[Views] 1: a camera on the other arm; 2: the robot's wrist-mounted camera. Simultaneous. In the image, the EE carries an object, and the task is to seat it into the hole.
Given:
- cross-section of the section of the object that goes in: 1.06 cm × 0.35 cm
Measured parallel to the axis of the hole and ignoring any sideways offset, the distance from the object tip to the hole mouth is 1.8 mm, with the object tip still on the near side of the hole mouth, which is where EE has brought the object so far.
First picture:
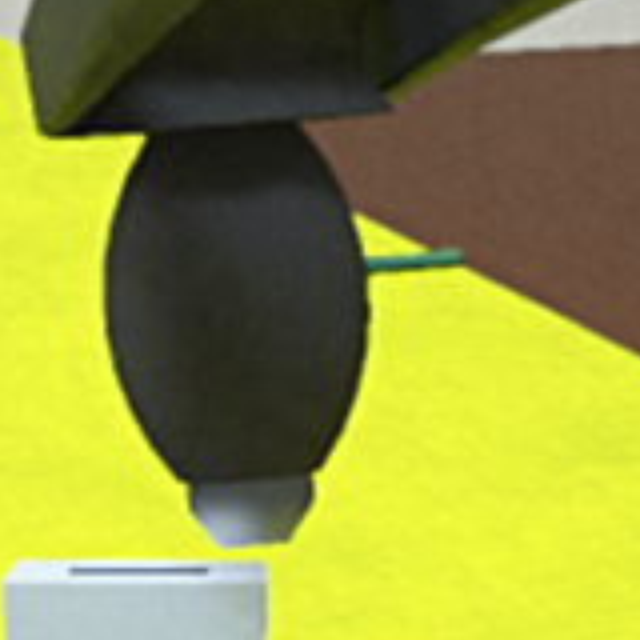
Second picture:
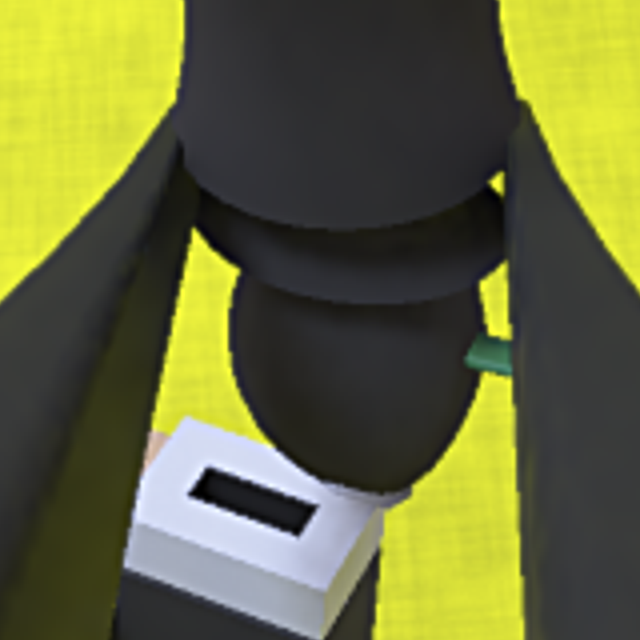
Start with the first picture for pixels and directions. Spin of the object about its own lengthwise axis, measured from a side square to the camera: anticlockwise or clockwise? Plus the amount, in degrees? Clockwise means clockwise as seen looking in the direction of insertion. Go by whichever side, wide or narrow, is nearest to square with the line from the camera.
Anticlockwise, 1°
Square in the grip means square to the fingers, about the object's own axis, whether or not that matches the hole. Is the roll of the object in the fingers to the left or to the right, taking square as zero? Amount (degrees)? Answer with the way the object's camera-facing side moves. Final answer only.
Left, 21°
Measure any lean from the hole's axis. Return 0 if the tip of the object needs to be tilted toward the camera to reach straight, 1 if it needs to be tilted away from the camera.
0
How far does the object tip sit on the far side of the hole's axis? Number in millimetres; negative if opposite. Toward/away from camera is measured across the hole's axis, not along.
4
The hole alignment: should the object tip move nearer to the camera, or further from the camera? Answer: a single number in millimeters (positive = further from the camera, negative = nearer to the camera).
-4
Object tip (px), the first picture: (254, 544)
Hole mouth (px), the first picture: (138, 571)
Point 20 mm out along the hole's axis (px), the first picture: (136, 320)
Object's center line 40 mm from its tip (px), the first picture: (215, 38)
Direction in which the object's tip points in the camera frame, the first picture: [0.08, 0.96, 0.27]
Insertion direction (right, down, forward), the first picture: [0.00, 0.97, 0.23]
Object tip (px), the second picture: (365, 495)
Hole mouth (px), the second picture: (252, 501)
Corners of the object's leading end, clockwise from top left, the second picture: (341, 480), (397, 495), (389, 510), (333, 494)
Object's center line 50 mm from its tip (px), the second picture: (343, 49)
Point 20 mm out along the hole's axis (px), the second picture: (258, 340)
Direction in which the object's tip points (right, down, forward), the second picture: [0.02, 0.77, 0.63]
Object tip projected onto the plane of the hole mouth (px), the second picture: (364, 508)
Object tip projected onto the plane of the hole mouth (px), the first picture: (254, 566)
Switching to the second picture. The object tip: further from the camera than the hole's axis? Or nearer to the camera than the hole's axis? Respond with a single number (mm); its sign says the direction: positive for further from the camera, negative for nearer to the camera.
0
